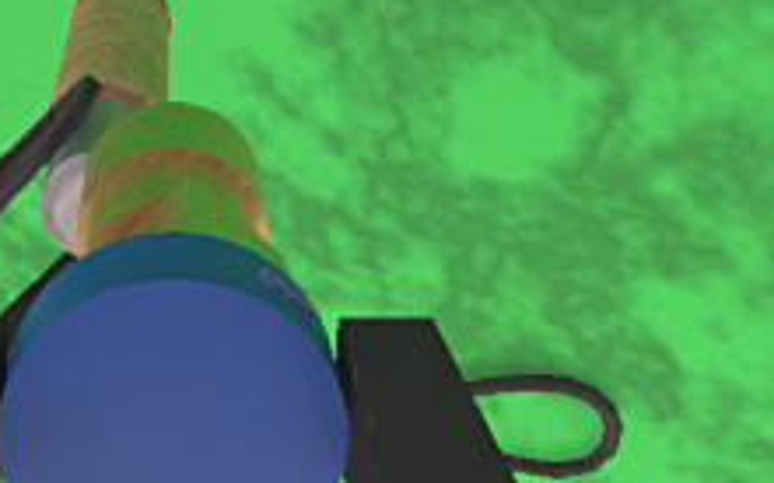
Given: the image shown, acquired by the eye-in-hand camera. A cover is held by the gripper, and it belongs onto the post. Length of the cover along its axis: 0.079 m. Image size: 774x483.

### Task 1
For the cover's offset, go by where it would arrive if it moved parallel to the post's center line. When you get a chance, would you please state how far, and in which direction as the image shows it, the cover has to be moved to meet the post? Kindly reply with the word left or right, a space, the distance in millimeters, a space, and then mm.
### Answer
left 10 mm
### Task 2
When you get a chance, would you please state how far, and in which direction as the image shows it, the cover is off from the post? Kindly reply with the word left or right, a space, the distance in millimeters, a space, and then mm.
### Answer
right 10 mm
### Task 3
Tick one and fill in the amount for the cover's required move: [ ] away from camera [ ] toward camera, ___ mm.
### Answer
Away from camera, 4 mm
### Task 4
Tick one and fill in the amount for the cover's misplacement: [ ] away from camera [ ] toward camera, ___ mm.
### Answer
Toward camera, 4 mm
